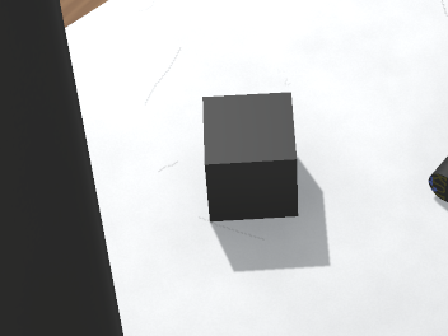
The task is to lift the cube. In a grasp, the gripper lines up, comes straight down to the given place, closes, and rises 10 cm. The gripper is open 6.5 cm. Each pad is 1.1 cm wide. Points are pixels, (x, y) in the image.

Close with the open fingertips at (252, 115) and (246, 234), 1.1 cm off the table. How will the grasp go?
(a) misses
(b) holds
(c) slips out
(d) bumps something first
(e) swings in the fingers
b
